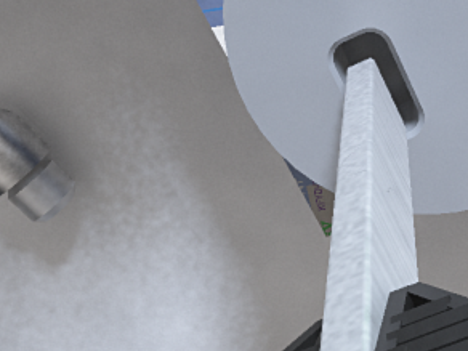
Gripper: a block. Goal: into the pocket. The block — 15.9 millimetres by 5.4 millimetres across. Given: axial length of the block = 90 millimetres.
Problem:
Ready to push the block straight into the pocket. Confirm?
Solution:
Yes. It's lined up and straight, so push it straight in.
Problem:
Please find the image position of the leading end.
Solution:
(377, 100)
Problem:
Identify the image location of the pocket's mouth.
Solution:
(376, 89)
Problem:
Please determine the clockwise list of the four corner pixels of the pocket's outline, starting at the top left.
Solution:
(326, 51), (379, 27), (425, 127), (374, 148)
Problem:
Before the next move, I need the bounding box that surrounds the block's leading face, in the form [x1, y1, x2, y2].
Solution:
[345, 57, 407, 142]
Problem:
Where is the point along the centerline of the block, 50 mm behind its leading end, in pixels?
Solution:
(377, 227)
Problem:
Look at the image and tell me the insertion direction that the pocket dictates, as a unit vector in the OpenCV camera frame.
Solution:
[0.00, -0.47, 0.88]
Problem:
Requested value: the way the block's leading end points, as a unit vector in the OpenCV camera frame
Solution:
[0.00, -0.47, 0.88]
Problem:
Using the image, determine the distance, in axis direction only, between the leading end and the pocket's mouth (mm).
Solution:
1 mm
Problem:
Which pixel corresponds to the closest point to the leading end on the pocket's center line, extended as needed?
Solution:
(376, 92)
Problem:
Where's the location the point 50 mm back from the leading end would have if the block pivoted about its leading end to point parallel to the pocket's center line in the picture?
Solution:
(377, 227)
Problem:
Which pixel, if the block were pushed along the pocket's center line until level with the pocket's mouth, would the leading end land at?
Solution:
(377, 98)
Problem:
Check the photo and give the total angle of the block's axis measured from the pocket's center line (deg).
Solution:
0 degrees
